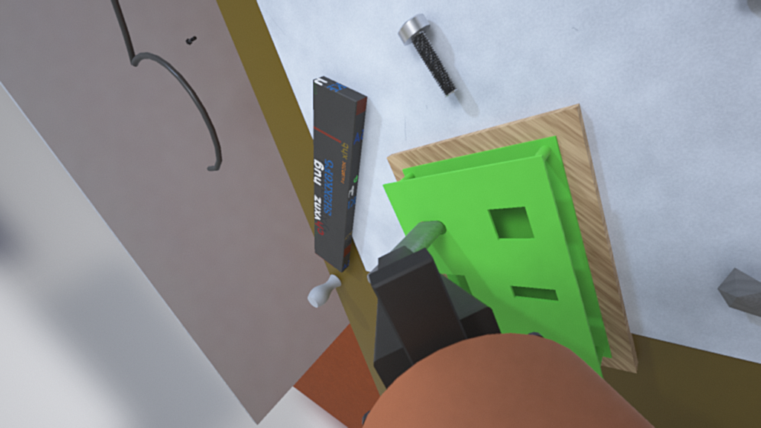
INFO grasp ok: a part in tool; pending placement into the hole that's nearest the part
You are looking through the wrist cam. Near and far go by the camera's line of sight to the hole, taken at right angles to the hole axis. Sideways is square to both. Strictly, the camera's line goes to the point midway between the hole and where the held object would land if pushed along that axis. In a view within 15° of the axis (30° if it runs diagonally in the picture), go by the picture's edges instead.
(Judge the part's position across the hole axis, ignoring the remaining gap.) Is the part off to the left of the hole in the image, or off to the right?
It's off to the left.
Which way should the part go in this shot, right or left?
It should go right.
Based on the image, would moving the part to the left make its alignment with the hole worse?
Yes
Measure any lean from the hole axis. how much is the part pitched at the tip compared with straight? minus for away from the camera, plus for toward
-3°
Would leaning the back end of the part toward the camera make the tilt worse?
Yes
